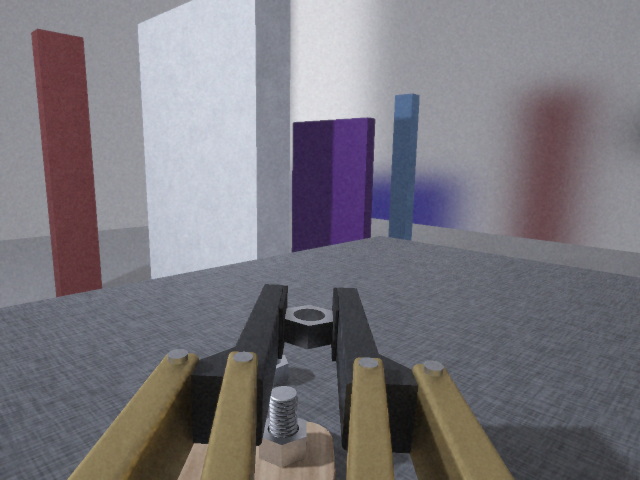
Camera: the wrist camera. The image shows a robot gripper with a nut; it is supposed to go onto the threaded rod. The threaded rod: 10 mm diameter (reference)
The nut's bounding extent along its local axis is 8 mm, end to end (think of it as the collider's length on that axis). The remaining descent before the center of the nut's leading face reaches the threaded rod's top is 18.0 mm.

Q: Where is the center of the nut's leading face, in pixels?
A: [308, 337]
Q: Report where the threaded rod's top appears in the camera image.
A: [283, 392]
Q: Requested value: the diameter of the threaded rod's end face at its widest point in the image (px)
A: 28 px
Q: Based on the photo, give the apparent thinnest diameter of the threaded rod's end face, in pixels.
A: 15 px
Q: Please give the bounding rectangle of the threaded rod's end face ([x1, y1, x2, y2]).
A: [269, 385, 297, 400]
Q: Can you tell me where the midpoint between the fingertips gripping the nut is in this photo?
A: [309, 309]
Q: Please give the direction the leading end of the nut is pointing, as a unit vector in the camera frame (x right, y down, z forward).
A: [-0.06, 0.97, 0.22]
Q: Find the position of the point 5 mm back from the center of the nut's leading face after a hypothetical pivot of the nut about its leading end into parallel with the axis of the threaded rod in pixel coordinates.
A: [308, 324]
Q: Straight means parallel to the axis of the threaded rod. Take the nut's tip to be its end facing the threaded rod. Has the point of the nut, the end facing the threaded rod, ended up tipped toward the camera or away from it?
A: Away from it
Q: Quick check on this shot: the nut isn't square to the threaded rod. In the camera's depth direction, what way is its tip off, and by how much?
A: Away from the camera, 2°
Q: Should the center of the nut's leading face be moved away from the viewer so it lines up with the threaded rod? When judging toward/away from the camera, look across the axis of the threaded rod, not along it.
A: No
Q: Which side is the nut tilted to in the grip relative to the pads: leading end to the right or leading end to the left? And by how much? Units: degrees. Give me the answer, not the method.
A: Left, 1°
